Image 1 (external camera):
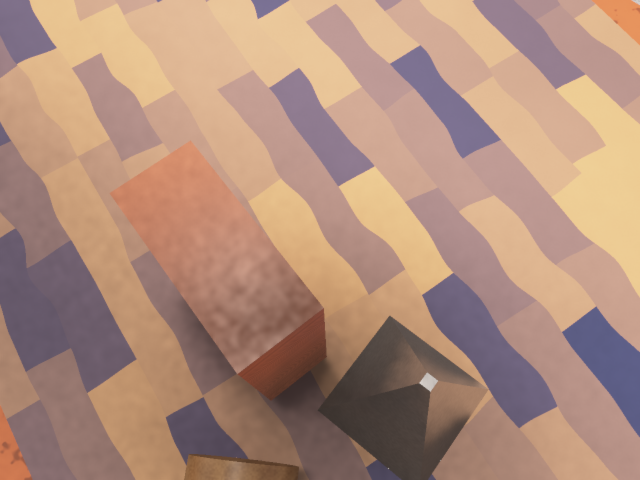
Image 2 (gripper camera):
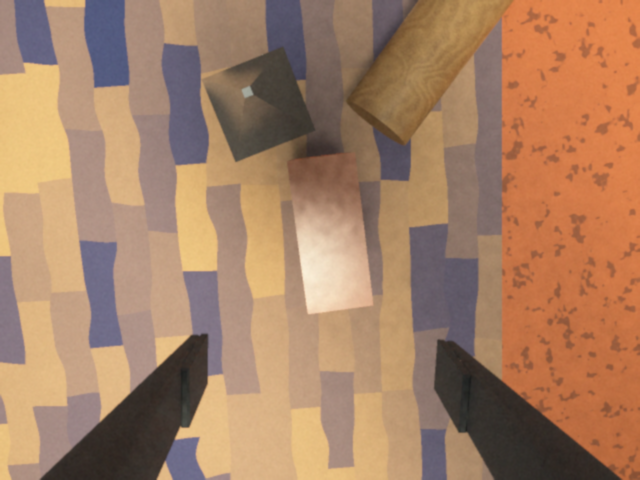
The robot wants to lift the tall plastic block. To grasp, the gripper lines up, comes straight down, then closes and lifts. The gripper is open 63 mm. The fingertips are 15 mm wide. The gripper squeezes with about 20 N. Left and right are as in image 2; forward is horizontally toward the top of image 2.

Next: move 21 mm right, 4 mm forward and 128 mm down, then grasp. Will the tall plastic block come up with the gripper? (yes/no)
yes

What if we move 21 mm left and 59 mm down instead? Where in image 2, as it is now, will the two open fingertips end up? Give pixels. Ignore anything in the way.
(180, 301) and (344, 305)
